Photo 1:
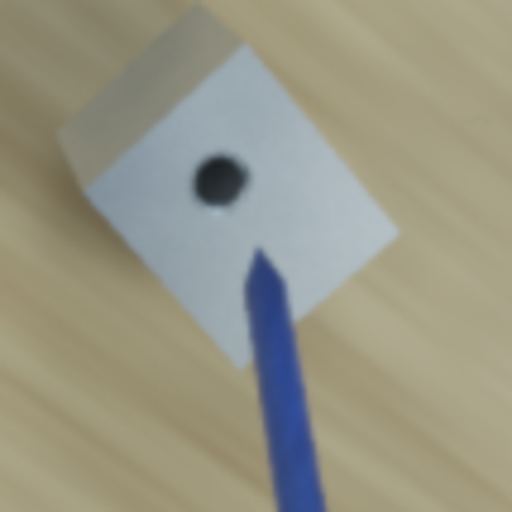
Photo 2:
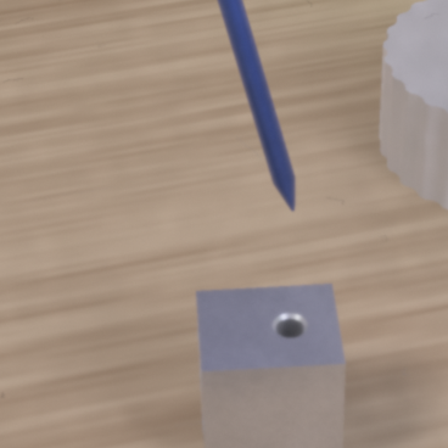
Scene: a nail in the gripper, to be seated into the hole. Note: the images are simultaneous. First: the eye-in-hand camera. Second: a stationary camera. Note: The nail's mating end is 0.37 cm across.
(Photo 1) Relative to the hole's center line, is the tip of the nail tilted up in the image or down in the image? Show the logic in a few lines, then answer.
Tip at [258, 249]
30 mm back along its center line: [297, 486]
If it were straight, that would be at [333, 352]
The difference has a component of 144.3 px down in the image
At about 13.02 px/mm, that's 144.3 / 13.02 = 11.1 mm
Its tail end leans asin(11.1 / 30) = 22° that way, so its tip points up in the image
=> up
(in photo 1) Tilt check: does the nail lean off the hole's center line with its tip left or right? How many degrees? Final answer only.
3° right
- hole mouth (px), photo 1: [220, 183]
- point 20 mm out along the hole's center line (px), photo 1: [257, 233]
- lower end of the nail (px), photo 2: [293, 210]
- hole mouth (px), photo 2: [290, 325]
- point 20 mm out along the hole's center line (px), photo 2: [290, 237]
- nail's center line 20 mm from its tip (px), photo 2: [259, 99]
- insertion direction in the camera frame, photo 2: [0.05, 0.78, 0.62]
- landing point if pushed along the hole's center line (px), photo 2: [292, 322]
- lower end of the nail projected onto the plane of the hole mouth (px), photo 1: [211, 184]
